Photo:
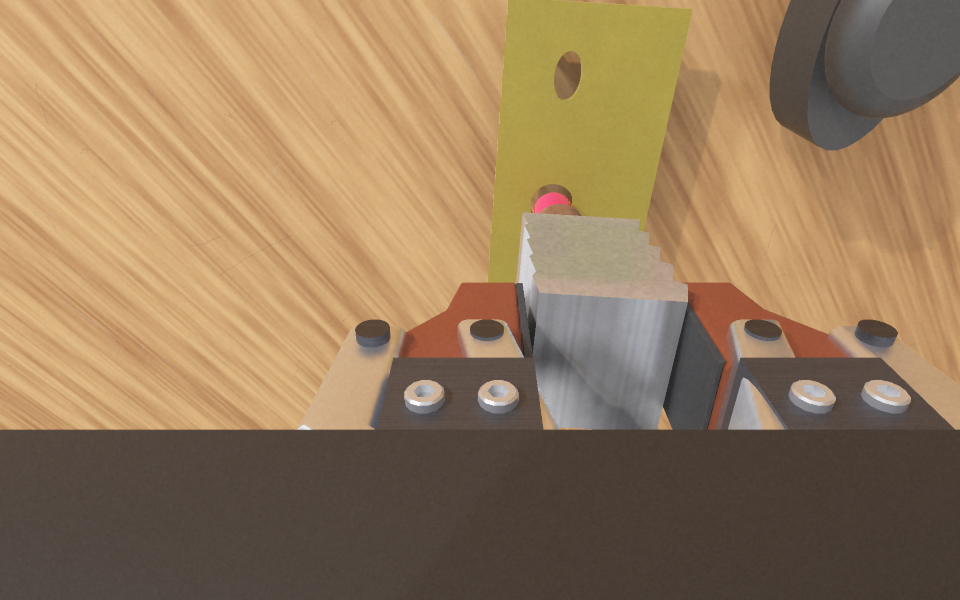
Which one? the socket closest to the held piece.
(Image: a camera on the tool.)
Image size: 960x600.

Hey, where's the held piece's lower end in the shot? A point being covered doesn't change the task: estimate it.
(552, 210)
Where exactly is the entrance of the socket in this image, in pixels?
(551, 204)
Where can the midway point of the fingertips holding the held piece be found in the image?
(590, 334)
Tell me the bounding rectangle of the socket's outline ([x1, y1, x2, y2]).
[530, 184, 573, 224]
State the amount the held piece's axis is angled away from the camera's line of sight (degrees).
18
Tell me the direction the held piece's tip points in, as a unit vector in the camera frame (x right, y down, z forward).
[0.02, -0.44, 0.90]
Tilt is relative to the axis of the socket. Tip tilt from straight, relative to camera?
5° away from the camera.
